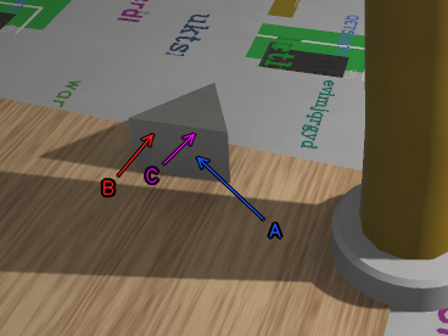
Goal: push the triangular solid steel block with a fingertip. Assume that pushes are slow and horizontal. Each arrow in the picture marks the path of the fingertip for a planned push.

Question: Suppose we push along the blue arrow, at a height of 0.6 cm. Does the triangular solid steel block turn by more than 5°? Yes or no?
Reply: Yes
